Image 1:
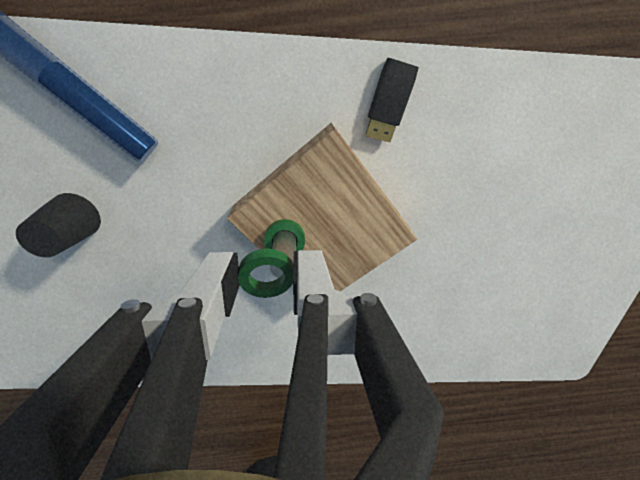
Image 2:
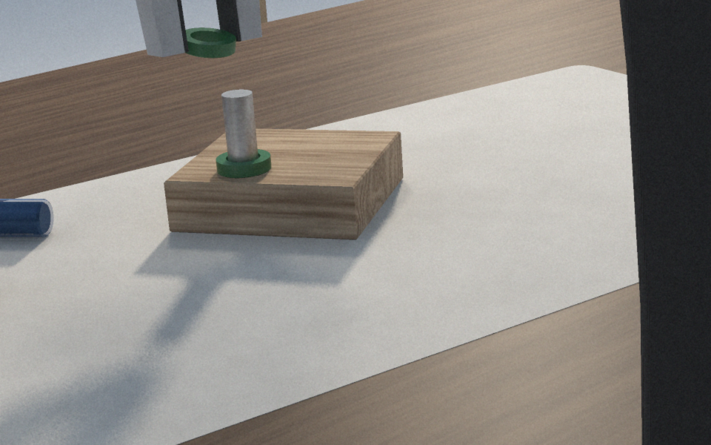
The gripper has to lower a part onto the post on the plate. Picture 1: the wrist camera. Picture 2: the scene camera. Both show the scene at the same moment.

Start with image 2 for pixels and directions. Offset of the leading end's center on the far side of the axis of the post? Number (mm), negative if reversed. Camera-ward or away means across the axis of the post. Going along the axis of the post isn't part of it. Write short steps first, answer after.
Image 2: leading end at [207, 49], post at [236, 93]
Image 1: leading end at [266, 269], post at [282, 267]
Let g be the gap along the axis, d the offset away from image 2's camera, and s the offset to the right in image 2
s ≈ -9.7 mm
In image 2 it looks 18.2 mm out along the axis: 0.97 g + 0.25 d = 18.2
In image 1 it looks 1.1 mm out along the axis: 0.54 g - 0.78 d + 0.32 s = 1.1
Solving: g = 17.1 mm, d = 6.4 mm
Answer: 6.4
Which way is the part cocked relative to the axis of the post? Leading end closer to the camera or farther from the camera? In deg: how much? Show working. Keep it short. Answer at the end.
If it were straight, the part would be seen about 77° from end-on
It's seen about 72° from end-on
Its rear end leans 77 - 72 = 5° closer to the camera, so its leading end points farther from the camera
Answer: farther, 5°
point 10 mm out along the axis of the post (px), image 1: [282, 280]
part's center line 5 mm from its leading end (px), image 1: [266, 277]
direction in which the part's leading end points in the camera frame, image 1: [-0.15, -0.60, 0.79]
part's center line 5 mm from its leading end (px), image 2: [208, 36]
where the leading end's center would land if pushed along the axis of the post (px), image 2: [211, 91]
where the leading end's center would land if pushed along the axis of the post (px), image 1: [269, 248]
